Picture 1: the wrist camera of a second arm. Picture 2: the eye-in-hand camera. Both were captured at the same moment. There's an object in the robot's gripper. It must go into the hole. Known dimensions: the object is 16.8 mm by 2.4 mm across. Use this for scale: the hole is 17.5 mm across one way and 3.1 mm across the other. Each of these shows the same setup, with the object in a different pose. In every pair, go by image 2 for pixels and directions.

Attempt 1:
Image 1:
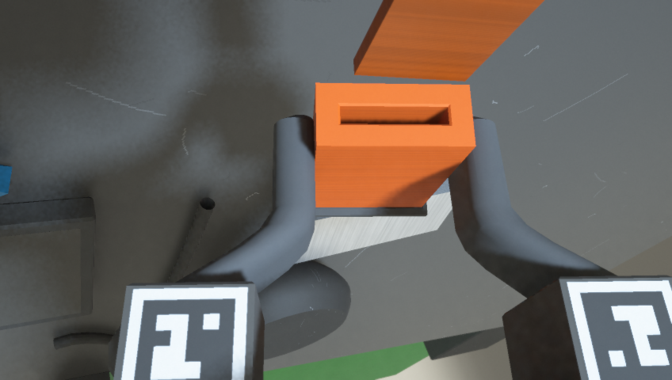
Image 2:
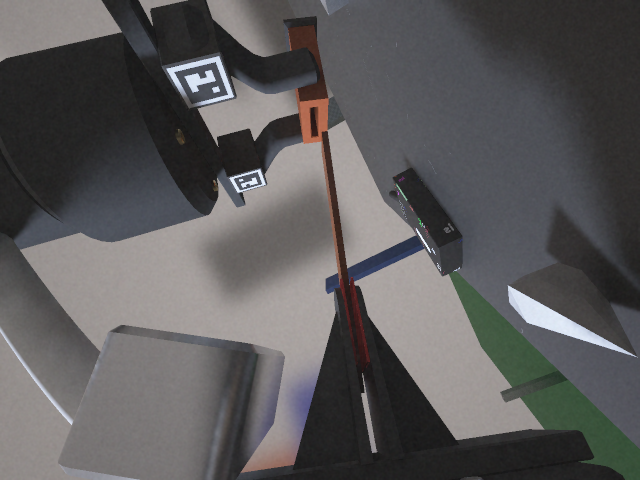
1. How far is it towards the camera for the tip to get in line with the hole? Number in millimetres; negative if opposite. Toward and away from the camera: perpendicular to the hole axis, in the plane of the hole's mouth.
0.9
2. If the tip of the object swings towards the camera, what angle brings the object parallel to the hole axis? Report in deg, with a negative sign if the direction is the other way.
-8
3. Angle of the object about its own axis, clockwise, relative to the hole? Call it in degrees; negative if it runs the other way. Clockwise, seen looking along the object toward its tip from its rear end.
-2
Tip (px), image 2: (324, 142)

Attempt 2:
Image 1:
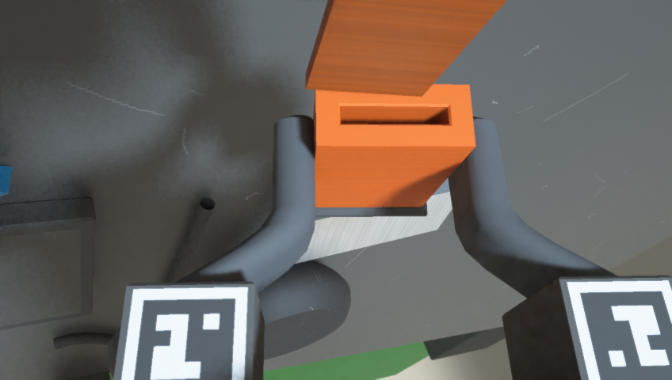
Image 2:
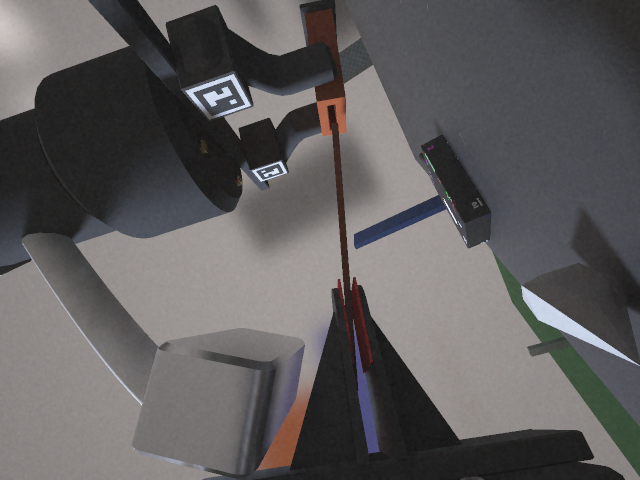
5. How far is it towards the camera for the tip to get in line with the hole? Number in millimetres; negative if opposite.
-6.1
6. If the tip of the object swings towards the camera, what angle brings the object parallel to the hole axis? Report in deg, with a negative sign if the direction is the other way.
-6
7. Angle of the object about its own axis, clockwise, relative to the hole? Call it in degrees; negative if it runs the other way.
0
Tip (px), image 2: (335, 132)
